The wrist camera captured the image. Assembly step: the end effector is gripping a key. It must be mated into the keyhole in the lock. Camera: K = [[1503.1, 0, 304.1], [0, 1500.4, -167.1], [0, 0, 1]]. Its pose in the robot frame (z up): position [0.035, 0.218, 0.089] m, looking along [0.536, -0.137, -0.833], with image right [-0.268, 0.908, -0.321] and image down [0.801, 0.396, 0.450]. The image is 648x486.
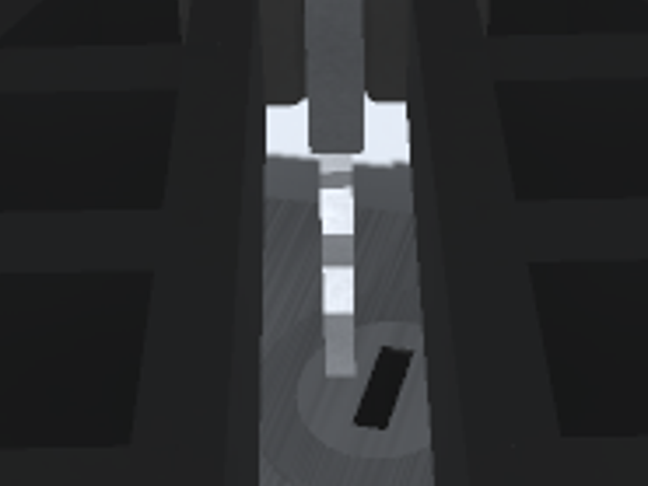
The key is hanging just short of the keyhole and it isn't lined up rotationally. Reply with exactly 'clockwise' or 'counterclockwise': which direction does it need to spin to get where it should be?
clockwise

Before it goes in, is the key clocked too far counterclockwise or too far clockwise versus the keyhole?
counterclockwise

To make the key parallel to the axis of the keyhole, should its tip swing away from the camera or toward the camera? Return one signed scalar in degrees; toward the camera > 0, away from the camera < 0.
7

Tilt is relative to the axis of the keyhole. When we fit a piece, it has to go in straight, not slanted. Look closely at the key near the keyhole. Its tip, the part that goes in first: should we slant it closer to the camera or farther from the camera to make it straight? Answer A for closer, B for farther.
A

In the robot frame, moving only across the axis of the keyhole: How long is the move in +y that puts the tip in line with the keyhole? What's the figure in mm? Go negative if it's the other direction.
2.7

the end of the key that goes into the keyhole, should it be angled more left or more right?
right

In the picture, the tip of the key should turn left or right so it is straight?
right

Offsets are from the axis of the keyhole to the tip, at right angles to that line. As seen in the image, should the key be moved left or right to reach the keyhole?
Right

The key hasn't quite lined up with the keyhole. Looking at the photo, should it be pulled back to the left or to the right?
It should be pulled back to the right.

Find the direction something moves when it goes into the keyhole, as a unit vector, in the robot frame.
[0.90, 0.43, 0.00]

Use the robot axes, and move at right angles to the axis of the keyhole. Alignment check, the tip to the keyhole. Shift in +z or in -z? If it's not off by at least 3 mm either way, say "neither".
neither
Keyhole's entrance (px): [384, 386]
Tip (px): [340, 363]
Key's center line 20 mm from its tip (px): [336, 172]
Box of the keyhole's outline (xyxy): [351, 345, 415, 431]
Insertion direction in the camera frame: [0.15, 0.89, 0.43]
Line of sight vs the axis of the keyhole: 44°
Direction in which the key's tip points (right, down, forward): [0.03, 0.85, 0.53]
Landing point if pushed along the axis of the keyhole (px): [344, 388]
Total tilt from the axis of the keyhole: 9°
